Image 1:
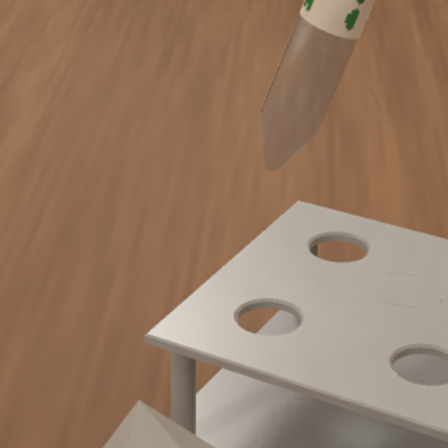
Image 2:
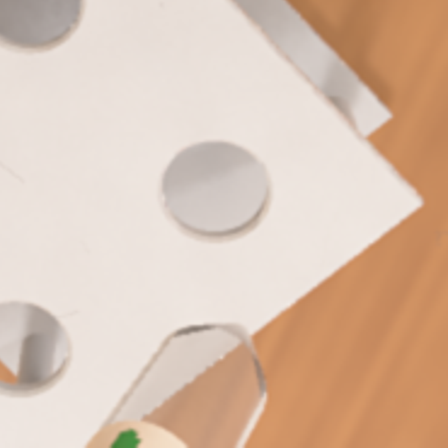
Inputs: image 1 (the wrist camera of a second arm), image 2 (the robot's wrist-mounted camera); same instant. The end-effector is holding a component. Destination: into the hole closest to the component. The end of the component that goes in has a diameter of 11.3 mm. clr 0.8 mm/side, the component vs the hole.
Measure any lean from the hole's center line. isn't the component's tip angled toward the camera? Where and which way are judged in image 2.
no

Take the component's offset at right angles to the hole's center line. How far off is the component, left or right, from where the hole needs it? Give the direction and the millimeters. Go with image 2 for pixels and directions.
1.0 mm right

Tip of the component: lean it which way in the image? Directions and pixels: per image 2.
Left

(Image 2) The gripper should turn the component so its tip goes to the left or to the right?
So the tip goes to the left.
